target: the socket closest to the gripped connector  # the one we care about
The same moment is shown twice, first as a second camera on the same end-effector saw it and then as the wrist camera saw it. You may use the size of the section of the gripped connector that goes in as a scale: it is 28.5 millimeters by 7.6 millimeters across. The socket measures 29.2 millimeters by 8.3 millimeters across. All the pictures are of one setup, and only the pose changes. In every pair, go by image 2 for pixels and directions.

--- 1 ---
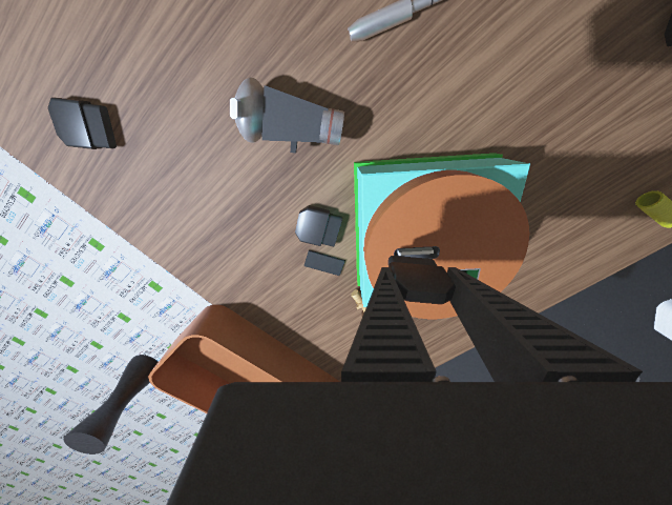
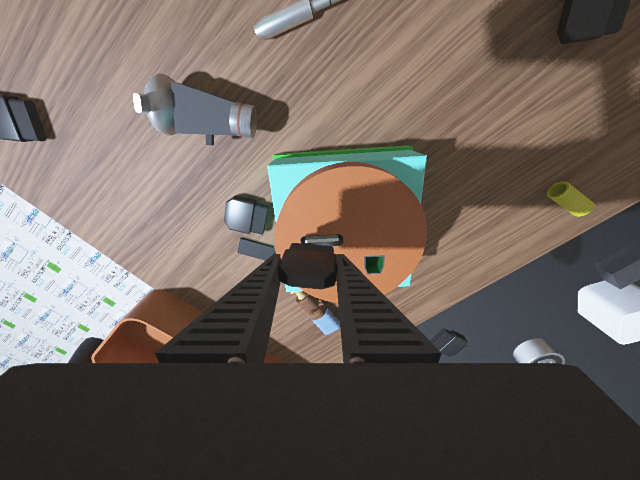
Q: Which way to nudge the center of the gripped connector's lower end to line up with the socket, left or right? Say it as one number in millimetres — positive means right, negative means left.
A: 6.6
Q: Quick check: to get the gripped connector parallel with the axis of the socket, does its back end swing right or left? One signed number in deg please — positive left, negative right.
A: -3
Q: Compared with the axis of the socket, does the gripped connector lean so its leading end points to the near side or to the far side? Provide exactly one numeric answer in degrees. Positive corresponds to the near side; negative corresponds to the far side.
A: 0
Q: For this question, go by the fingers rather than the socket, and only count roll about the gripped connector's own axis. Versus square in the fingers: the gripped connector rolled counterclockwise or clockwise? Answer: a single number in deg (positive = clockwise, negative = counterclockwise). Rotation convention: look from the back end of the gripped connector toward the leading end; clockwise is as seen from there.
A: 4
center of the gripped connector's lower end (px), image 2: [311, 249]
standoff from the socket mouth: 11.1 mm

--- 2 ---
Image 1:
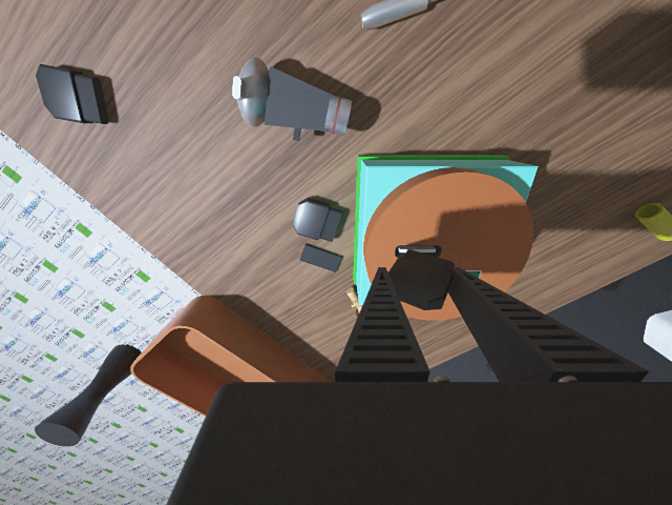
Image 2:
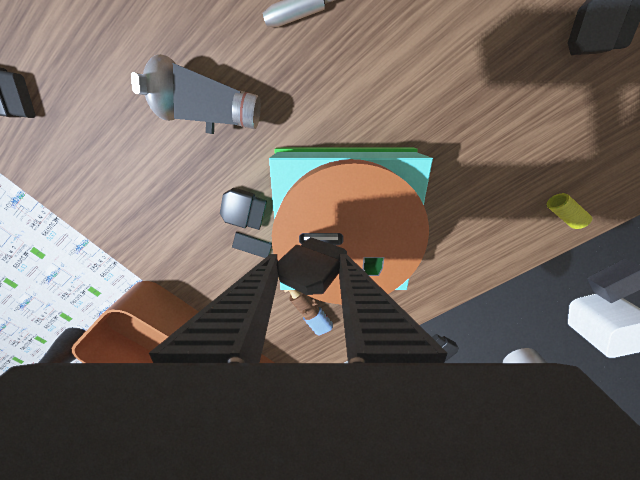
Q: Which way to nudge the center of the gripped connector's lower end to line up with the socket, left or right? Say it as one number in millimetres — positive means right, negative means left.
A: -3.8
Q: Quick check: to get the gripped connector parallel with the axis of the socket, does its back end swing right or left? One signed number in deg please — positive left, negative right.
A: -33
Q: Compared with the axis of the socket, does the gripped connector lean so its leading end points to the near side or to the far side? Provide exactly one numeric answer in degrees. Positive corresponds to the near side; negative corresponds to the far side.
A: 12
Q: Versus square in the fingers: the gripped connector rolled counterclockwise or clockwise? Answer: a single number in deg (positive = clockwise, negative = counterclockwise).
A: -4
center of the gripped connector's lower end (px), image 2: [327, 247]
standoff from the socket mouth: 10.5 mm

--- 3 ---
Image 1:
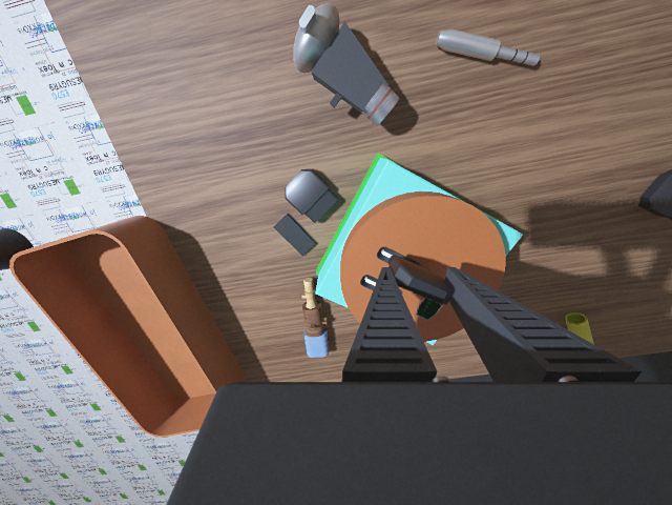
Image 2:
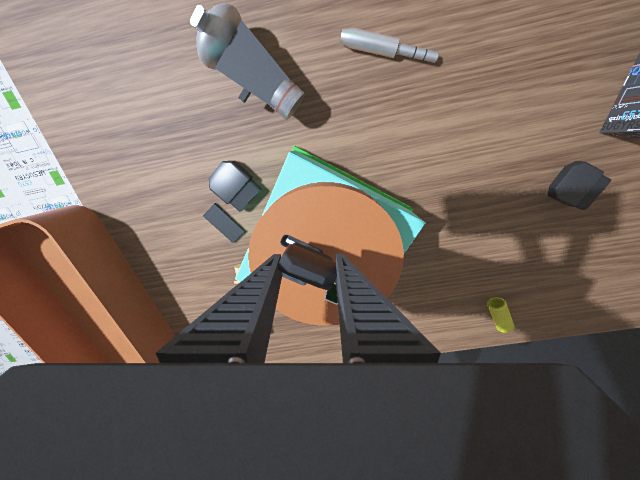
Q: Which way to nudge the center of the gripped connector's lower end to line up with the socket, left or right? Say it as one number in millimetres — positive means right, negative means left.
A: -6.8
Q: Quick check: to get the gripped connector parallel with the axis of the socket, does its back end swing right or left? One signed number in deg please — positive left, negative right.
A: -3
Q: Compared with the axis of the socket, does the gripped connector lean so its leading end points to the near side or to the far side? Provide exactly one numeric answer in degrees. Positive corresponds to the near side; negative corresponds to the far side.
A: -7
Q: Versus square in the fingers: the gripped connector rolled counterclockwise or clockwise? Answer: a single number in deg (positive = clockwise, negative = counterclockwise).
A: 23
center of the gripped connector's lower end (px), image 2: [311, 254]
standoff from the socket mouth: 3.2 mm

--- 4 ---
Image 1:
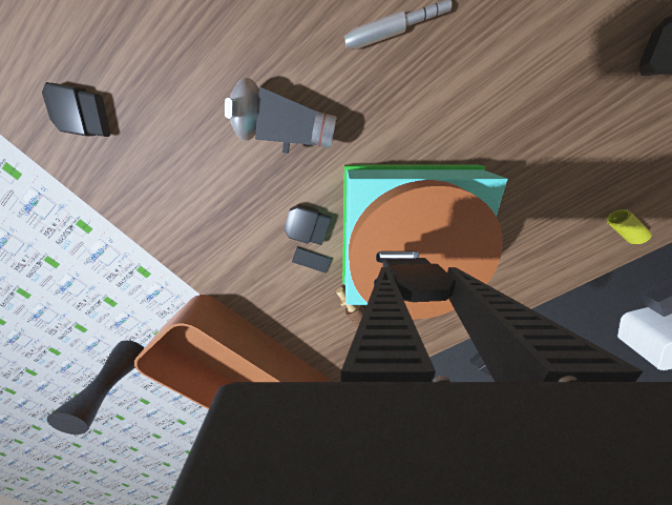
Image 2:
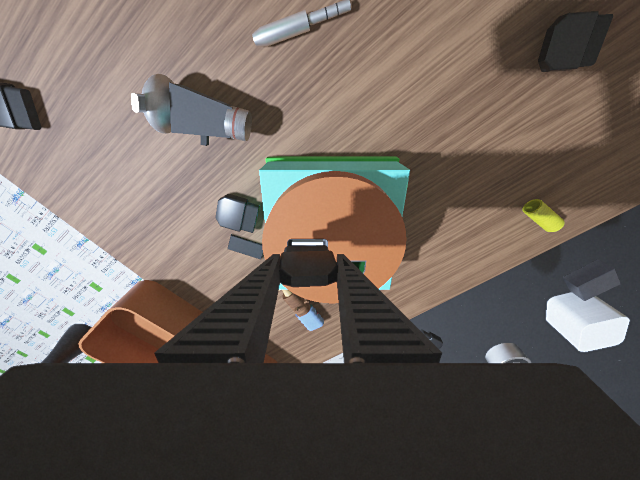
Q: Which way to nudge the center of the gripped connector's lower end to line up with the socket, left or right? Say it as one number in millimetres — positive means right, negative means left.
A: 0.5
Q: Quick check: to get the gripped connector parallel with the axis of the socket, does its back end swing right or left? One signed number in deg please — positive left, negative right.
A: 5
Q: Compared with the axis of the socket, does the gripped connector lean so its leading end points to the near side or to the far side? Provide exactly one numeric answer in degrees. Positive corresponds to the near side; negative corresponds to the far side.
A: -5
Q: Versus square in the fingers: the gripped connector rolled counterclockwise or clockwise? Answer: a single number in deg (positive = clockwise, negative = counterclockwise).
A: 1
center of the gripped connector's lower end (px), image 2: [306, 250]
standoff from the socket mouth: 18.7 mm
